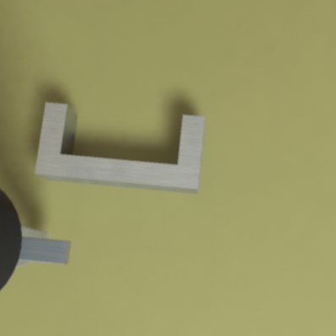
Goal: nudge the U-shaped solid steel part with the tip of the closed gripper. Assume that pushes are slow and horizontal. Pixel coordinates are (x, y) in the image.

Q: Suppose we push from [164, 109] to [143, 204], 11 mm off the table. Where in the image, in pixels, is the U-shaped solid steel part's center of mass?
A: [122, 160]

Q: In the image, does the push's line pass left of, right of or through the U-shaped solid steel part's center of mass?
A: Right of it

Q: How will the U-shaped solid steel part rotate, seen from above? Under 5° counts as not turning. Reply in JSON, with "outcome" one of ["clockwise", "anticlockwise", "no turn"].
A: {"outcome": "clockwise"}
